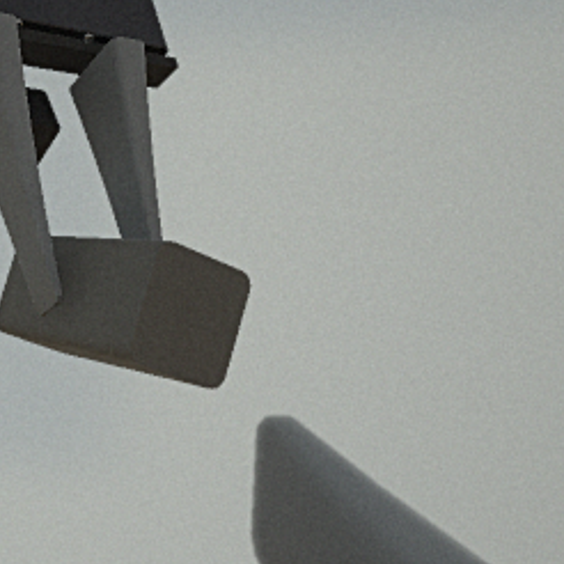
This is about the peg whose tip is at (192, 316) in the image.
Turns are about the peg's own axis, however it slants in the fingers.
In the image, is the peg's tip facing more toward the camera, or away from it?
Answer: toward
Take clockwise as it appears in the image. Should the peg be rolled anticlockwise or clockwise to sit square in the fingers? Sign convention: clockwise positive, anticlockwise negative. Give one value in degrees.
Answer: -15
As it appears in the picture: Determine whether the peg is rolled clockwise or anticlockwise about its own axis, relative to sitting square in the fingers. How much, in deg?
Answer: clockwise, 15°
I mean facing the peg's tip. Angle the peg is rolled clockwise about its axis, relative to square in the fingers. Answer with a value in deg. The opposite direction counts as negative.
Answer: 15
